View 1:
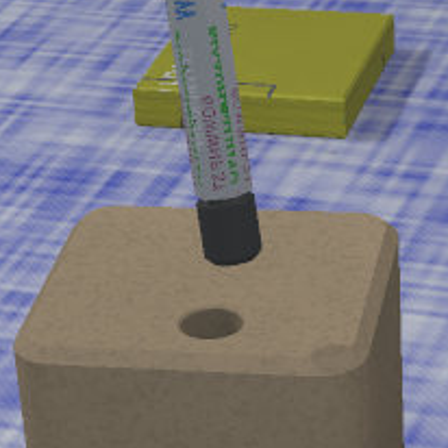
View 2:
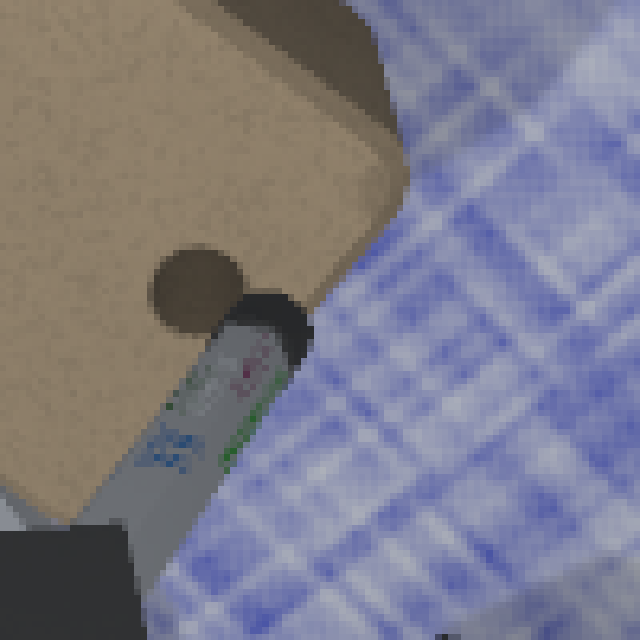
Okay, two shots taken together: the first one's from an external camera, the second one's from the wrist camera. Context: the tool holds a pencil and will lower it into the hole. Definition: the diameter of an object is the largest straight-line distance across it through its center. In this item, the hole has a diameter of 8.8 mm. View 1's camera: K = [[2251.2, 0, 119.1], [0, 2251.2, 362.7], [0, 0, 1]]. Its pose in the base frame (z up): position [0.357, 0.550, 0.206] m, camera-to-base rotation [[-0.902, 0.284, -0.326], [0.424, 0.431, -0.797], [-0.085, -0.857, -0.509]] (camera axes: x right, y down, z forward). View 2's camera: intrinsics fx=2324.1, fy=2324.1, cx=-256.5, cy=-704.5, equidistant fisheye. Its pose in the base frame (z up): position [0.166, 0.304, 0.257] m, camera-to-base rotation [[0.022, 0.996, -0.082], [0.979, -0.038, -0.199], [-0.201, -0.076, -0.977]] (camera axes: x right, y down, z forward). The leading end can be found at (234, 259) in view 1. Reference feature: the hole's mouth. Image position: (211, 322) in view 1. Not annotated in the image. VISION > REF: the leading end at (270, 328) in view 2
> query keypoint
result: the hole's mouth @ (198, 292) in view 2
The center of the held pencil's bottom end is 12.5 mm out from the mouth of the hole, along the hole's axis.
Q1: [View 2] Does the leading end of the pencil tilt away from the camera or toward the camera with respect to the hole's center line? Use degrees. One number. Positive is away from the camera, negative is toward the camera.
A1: 2

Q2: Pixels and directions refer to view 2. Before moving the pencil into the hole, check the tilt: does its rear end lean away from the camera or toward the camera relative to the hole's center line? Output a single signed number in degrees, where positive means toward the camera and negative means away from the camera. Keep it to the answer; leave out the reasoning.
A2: 2

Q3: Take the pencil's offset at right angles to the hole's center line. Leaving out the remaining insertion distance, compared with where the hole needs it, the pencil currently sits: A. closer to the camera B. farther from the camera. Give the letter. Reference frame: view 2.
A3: A

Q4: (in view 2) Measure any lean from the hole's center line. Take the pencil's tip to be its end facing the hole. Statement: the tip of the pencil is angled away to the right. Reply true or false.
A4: true

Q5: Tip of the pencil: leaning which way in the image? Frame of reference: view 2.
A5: Right
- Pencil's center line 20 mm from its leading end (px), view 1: (212, 114)
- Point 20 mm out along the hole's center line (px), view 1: (202, 193)
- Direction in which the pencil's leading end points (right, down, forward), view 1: [0.16, 0.94, 0.30]
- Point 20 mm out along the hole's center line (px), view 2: (194, 372)
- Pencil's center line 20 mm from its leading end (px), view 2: (214, 409)
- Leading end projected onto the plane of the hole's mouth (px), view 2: (268, 281)
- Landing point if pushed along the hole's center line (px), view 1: (239, 339)

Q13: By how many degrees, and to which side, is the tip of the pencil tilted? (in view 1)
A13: 5° to the right

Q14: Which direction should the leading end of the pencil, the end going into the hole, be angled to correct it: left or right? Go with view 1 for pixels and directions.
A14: left

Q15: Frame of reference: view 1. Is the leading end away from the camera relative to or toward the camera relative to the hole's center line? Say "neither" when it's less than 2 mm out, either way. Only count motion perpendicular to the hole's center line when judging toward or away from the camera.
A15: Toward

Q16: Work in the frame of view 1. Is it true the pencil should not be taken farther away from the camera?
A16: No
